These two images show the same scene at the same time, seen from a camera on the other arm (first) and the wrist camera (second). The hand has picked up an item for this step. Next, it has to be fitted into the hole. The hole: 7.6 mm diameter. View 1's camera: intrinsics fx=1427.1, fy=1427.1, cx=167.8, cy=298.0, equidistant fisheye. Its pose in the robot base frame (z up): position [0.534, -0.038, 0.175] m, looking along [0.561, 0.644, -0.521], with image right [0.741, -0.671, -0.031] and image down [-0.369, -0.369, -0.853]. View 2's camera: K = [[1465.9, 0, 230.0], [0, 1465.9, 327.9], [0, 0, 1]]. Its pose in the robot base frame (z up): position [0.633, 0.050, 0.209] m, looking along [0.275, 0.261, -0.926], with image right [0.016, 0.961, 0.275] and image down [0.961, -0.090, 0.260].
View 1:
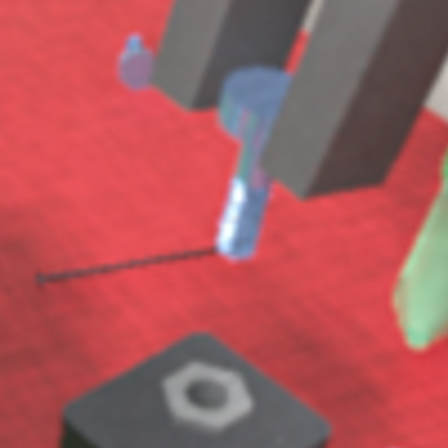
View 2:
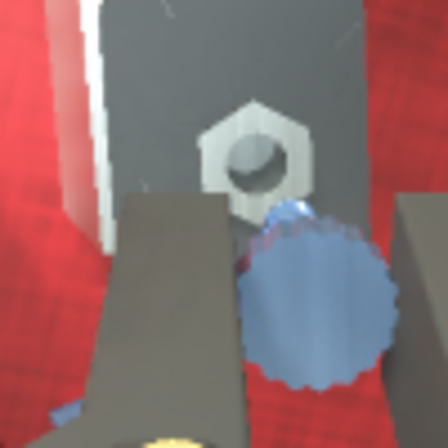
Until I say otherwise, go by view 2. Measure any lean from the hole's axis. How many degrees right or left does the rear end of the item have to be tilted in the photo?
2° right.
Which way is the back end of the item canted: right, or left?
It's canted left.
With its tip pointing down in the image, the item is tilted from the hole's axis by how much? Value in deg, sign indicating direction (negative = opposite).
-3
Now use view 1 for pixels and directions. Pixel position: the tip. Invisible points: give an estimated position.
[235, 247]
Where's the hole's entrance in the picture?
[207, 394]
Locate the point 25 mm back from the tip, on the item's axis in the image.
[270, 109]
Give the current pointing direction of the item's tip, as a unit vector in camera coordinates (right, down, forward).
[-0.17, 0.76, 0.63]
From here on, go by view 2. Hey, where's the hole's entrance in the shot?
[256, 164]
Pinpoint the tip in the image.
[290, 226]
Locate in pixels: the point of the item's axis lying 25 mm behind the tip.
[312, 302]
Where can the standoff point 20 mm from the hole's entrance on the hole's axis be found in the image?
[273, 196]
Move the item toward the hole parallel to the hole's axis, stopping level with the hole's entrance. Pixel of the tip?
[263, 174]
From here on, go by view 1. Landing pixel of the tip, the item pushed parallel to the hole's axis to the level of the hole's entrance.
[209, 388]
